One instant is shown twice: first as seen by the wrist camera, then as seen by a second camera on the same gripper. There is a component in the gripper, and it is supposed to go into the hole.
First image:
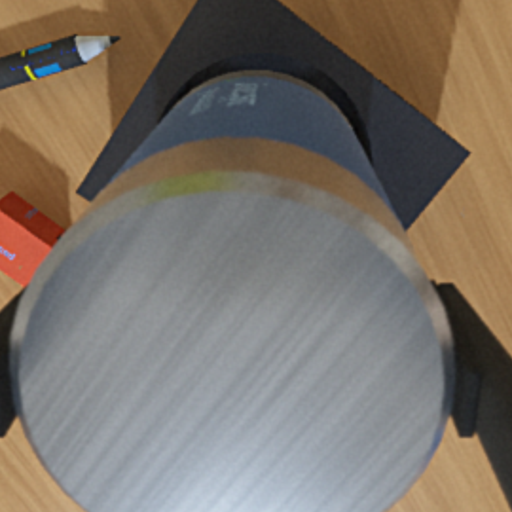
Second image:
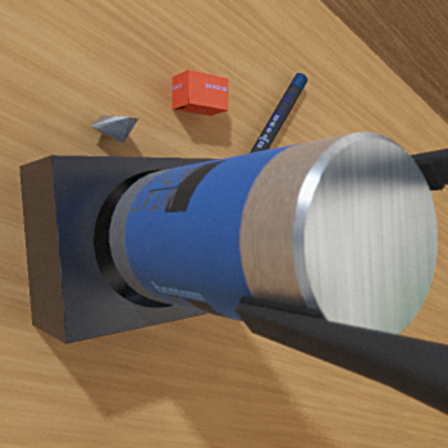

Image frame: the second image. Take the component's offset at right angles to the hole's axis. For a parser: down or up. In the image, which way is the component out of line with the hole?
up

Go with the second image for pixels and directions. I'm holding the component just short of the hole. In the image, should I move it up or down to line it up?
down
